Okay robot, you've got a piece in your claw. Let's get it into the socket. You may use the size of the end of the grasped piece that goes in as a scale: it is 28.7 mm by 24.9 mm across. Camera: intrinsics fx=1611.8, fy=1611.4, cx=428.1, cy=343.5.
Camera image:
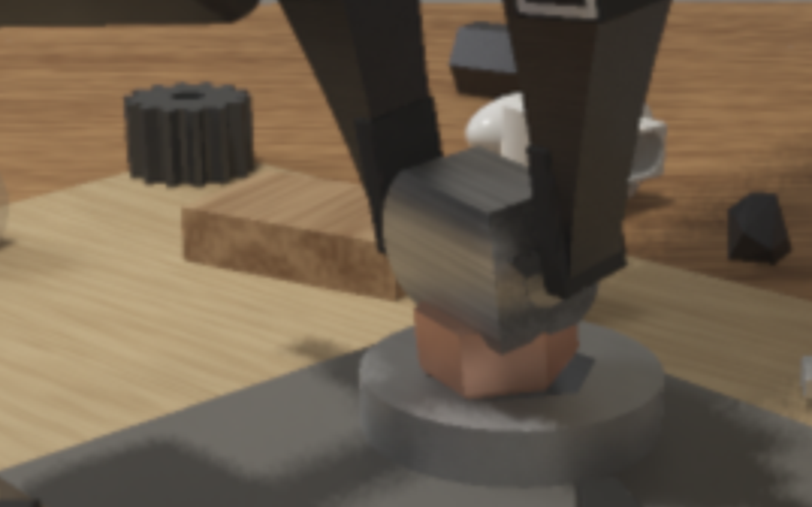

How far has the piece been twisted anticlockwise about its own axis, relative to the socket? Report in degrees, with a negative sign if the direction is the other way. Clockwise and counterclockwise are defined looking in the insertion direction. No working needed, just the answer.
-10
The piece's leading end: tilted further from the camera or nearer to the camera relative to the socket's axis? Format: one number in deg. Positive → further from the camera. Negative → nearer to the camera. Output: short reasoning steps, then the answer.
If it were straight, the piece would be seen about 67° from end-on
It's seen about 62° from end-on
Its back end leans 67 - 62 = 5° nearer to the camera, so its leading end points further from the camera
Answer: 5
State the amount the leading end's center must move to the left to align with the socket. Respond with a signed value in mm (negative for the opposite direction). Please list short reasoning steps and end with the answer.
Leading end at [499, 362], socket at [511, 366]
Gap along the axis ≈ 2.8 mm
Pushed straight in, it lands at [499, 376]
Its miss has a component of 11.6 px to the left
Scale that way ≈ 5.53 px/mm
Offset = 11.6 / 5.53 = 2.1 mm
Answer: -2.1
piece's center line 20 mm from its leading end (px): [490, 261]
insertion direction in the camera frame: [0.00, 0.93, 0.37]
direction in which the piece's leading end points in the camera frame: [0.10, 0.88, 0.46]
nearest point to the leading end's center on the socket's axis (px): [511, 352]
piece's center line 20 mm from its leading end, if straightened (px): [502, 256]
